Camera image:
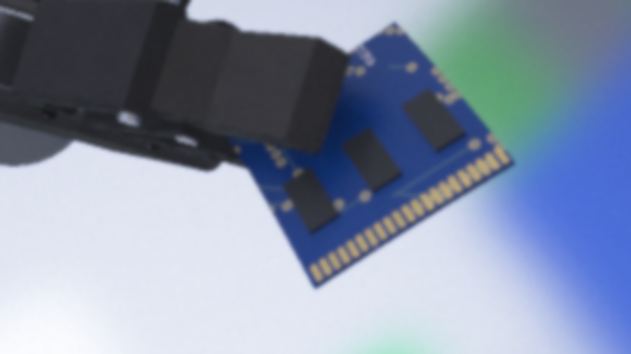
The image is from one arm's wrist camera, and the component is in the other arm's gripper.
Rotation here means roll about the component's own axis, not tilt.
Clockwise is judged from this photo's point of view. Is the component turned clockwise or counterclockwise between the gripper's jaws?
clockwise
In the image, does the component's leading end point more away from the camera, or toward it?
toward
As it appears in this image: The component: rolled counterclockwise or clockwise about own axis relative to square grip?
clockwise
